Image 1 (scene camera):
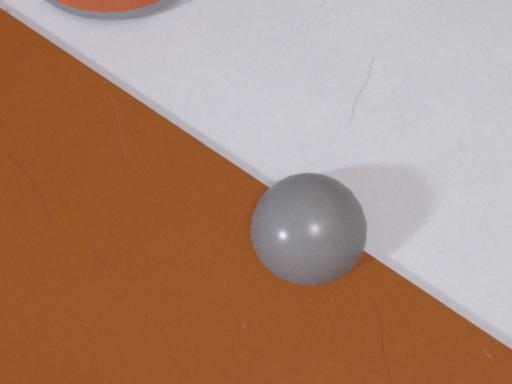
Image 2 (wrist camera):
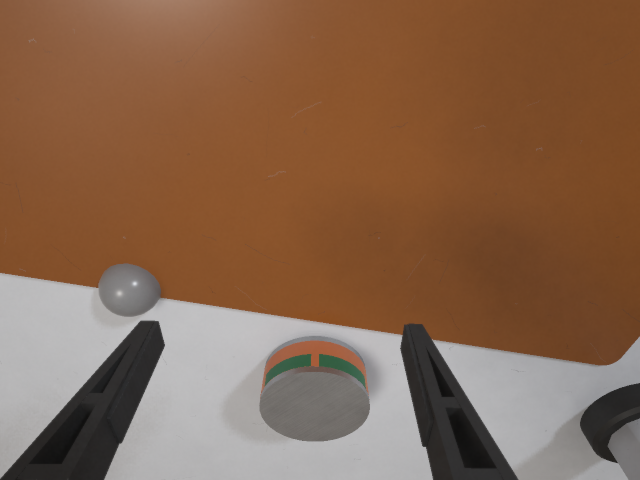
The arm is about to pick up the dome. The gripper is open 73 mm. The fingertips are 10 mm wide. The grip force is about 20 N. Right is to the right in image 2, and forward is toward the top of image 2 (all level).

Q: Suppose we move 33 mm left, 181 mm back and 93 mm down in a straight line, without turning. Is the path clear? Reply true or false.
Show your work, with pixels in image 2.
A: Path of the gripper's tip: (282, 334) to (259, 421)
Height above the table: 140 mm to 46 mm
Nothing is in the way.
Answer: true
